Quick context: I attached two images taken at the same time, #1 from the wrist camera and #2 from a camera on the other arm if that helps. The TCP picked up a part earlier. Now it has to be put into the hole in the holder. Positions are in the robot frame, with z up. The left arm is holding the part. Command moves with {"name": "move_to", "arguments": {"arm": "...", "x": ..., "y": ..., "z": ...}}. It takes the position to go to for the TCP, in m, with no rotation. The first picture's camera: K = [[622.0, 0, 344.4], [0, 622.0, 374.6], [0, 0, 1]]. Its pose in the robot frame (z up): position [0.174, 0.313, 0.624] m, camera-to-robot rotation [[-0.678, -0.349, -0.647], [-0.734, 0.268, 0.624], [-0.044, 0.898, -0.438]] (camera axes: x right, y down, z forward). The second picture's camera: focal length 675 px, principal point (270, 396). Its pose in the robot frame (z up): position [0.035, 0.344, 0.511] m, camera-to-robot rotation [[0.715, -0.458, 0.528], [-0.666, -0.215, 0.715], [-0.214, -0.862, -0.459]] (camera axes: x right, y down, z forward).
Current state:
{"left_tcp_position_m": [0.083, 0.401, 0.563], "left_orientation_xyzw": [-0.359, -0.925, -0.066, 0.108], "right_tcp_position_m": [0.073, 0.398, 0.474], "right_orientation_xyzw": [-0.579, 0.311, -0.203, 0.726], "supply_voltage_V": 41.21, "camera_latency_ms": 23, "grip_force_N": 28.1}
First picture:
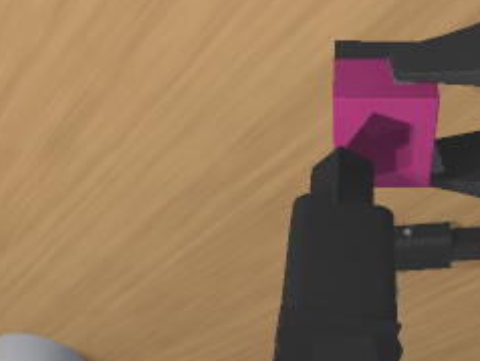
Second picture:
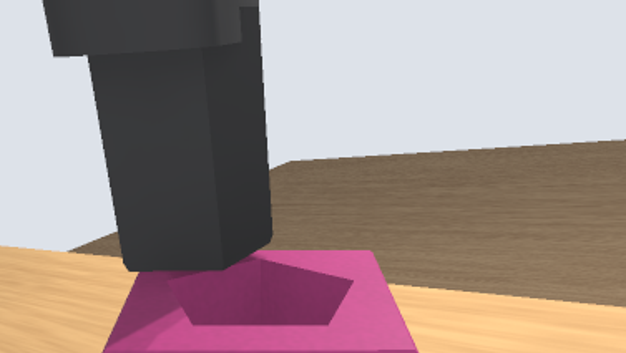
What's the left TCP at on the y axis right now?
0.401
